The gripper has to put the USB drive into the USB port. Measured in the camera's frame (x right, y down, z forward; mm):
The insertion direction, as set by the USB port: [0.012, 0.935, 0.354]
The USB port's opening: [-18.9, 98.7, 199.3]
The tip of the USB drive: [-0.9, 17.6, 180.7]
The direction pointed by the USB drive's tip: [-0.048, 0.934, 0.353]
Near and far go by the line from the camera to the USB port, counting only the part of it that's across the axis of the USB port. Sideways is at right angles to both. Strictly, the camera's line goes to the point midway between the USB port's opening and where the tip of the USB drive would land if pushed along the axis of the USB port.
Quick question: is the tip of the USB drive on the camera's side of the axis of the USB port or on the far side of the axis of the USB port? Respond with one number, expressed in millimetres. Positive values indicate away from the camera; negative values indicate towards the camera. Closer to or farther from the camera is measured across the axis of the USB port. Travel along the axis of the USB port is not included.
9.9
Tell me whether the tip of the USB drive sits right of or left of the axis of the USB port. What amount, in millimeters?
19.7 mm right
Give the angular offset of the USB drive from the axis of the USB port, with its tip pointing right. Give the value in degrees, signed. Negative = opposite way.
-3
